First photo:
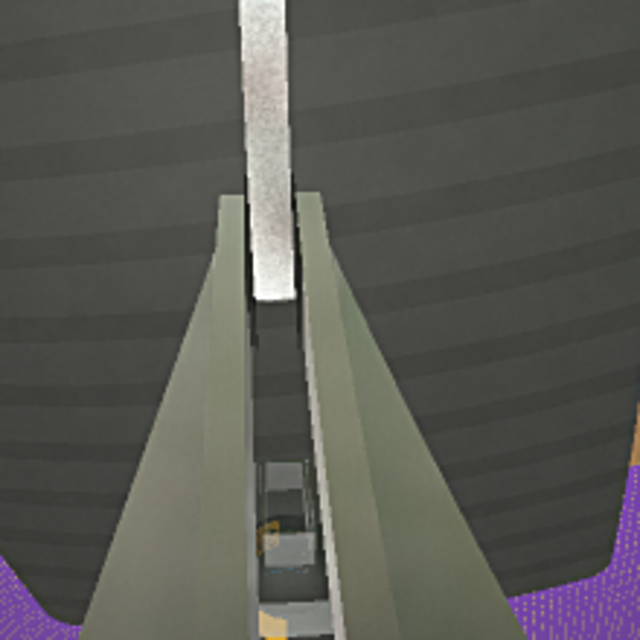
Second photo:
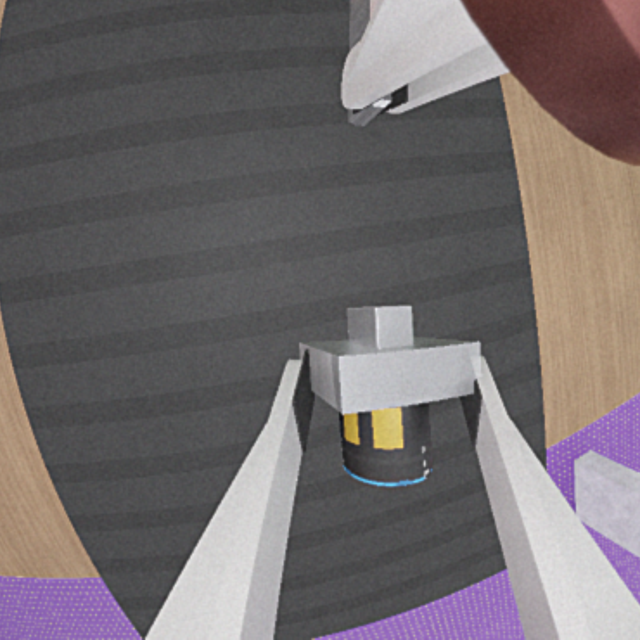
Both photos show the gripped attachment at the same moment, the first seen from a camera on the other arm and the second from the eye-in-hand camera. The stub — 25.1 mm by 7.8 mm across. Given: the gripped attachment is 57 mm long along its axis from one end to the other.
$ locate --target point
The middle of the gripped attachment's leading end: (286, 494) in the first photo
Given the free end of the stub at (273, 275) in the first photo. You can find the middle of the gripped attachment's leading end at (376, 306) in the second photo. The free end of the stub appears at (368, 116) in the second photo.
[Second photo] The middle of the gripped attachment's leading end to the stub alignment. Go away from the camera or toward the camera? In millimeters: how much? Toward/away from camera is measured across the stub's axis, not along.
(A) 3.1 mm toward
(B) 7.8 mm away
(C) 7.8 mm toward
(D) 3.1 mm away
D

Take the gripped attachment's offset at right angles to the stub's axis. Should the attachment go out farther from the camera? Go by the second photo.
Yes

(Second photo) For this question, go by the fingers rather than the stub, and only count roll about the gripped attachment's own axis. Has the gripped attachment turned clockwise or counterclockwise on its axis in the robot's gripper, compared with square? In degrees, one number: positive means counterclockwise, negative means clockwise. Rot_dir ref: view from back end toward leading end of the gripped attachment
-22.0

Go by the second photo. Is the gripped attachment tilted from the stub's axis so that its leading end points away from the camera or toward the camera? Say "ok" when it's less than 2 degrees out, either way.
Away

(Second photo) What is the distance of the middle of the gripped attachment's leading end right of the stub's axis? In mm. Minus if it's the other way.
0.9

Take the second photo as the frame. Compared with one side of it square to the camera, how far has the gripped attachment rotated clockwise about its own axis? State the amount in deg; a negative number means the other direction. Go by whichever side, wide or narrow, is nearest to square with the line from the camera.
21.0
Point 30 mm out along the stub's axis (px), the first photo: (279, 379)
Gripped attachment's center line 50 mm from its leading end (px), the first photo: (290, 603)
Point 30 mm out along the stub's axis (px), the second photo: (370, 195)
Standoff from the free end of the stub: 69.2 mm
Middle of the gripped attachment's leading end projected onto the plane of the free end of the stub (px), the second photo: (371, 113)
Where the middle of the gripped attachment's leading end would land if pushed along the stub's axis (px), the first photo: (273, 282)

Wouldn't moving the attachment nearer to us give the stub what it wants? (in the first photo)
No
